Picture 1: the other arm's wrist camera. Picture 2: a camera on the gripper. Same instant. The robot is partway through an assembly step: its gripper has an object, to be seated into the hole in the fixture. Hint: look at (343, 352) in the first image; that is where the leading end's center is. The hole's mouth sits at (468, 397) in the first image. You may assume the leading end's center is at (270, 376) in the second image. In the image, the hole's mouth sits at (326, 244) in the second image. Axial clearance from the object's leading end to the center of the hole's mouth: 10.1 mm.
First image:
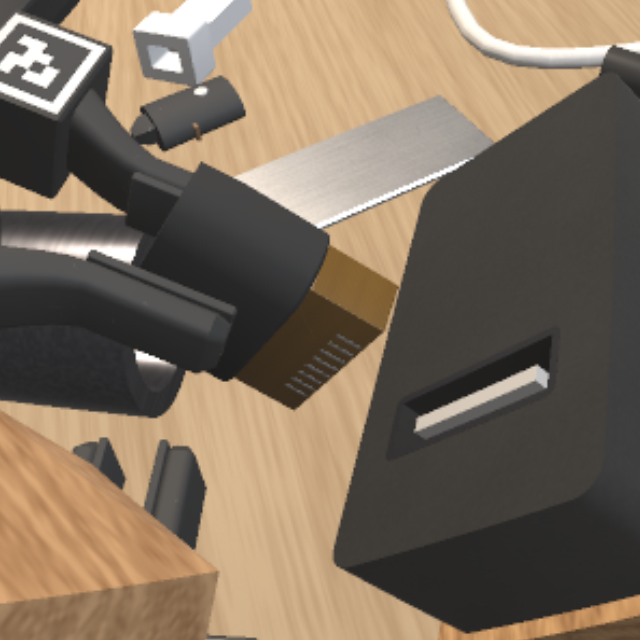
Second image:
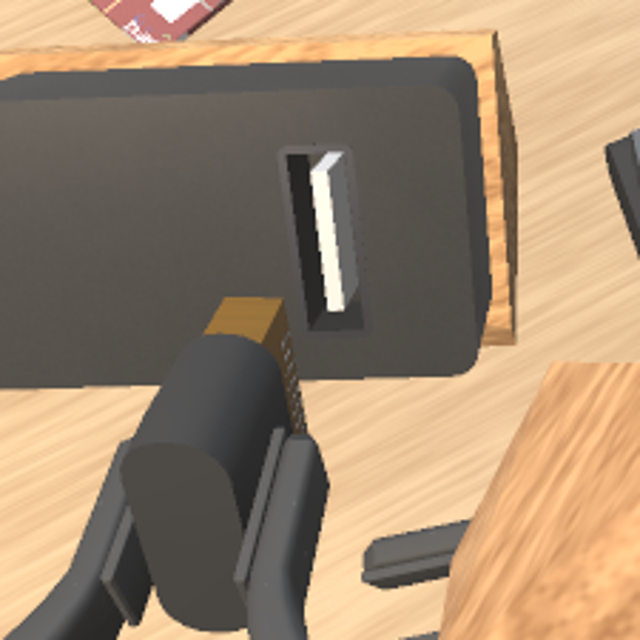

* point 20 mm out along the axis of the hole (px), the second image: (285, 301)

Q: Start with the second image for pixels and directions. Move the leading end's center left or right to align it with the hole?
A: right

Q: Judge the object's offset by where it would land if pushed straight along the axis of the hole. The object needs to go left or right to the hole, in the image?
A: Right
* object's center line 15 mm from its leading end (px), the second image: (234, 454)
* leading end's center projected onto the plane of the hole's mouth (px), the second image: (291, 343)

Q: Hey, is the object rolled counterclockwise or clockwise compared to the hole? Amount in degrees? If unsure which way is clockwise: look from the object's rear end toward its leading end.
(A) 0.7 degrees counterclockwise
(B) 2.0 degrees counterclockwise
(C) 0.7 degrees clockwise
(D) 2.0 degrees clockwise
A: D

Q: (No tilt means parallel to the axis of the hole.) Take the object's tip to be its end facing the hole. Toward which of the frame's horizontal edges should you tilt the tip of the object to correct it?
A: Toward the bottom edge

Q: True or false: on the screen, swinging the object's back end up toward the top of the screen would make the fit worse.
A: False
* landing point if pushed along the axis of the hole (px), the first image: (398, 391)
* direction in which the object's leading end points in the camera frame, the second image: [0.04, -0.50, 0.87]

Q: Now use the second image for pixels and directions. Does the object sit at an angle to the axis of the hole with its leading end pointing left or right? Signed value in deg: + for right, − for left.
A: 1.5
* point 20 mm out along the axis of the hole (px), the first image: (347, 307)

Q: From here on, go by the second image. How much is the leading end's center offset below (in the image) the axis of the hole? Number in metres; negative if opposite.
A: 0.015
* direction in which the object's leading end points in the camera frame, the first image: [0.82, 0.50, 0.27]
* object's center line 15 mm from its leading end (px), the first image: (245, 296)

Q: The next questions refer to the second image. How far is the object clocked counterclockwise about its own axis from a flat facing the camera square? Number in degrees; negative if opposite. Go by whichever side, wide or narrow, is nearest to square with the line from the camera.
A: 27.9

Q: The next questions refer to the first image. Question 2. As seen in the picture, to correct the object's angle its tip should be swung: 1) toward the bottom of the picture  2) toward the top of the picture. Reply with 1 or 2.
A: 1

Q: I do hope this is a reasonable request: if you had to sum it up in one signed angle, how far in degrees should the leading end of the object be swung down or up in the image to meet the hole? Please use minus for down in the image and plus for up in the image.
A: -6.3°
